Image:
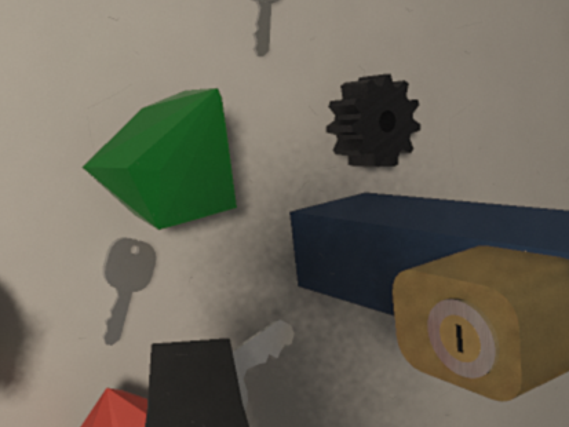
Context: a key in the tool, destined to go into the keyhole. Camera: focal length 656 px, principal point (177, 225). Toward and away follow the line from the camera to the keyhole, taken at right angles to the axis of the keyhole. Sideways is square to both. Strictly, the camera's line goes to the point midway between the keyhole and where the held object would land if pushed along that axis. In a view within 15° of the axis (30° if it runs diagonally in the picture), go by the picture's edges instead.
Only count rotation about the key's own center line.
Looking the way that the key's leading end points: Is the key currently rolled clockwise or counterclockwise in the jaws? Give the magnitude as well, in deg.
Counterclockwise, 27.7°
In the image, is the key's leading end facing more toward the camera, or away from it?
Away
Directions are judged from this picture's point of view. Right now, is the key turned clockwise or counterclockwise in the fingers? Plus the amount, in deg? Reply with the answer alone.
Counterclockwise, 27.7°
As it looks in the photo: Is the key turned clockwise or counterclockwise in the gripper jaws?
Counterclockwise
